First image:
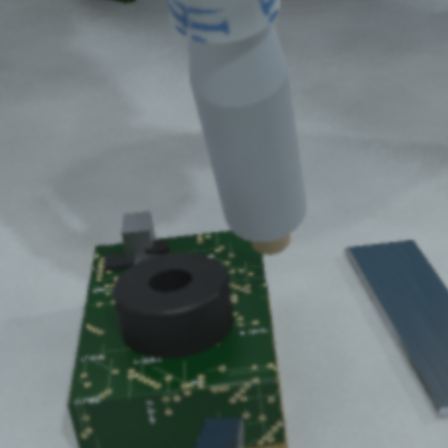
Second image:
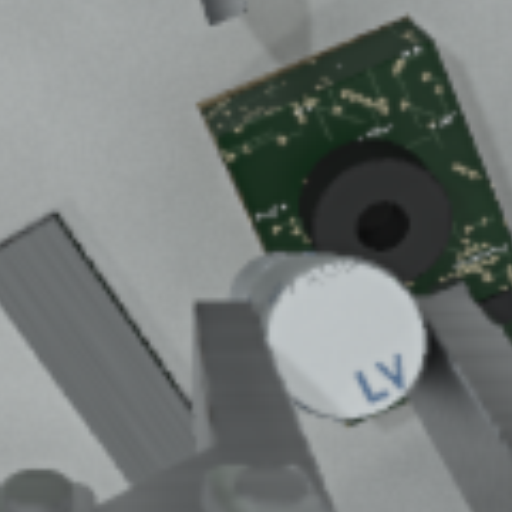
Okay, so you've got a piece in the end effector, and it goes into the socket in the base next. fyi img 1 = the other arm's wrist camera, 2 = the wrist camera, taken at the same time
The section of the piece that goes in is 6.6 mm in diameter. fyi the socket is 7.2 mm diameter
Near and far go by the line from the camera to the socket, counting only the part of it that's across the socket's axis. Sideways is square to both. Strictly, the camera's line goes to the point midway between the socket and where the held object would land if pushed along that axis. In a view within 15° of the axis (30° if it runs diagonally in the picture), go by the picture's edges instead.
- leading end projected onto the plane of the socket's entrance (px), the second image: (268, 286)
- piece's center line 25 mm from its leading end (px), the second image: (291, 309)
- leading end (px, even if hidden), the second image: (275, 300)
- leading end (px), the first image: (271, 239)
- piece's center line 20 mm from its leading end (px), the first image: (254, 156)
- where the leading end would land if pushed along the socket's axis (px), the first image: (274, 263)
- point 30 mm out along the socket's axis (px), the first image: (138, 107)
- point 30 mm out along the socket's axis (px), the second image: (447, 323)
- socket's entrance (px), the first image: (170, 280)
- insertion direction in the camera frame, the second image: [-0.01, -0.31, 0.95]

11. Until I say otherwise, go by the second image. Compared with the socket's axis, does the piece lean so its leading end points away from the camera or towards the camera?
away

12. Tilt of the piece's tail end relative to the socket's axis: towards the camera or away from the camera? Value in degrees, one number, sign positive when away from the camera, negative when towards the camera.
-23
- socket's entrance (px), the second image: (382, 226)

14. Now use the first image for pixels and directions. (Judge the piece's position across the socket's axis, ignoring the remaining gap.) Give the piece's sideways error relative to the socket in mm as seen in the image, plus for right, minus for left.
+17 mm

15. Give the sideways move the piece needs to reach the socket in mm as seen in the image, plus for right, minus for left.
-17 mm

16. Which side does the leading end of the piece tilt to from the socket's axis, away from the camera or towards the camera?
away

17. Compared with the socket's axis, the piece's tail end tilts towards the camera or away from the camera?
towards
